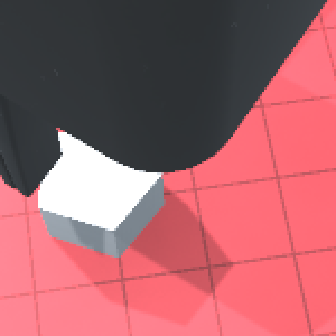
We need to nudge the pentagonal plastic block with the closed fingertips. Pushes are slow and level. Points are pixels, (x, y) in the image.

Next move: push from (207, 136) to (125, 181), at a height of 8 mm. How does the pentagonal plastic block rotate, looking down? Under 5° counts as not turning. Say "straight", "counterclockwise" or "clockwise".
straight
